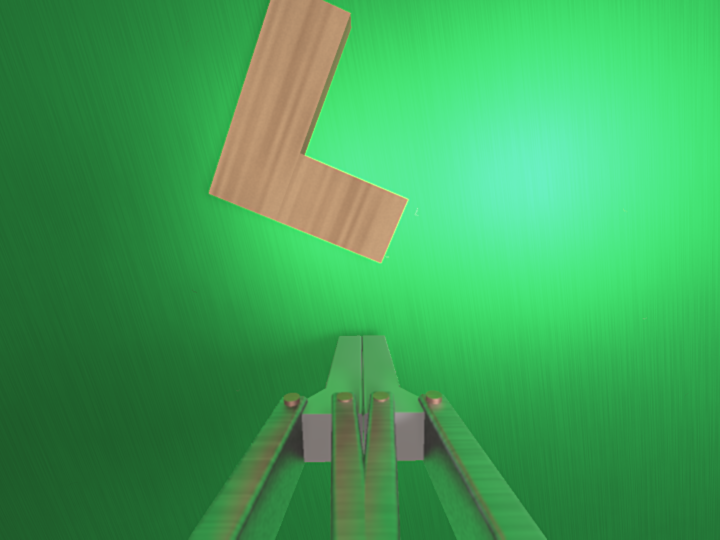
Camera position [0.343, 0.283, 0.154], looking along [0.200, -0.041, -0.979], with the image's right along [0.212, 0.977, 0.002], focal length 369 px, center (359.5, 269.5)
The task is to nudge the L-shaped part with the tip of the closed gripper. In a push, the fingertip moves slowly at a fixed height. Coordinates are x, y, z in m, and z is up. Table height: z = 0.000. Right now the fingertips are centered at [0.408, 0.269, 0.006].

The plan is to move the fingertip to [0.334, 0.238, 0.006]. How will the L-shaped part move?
It slides, and turns clockwise by about 10° (seen from above).

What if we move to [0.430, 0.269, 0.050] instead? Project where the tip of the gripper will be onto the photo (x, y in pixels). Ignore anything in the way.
[376, 468]

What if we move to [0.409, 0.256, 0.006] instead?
[331, 361]
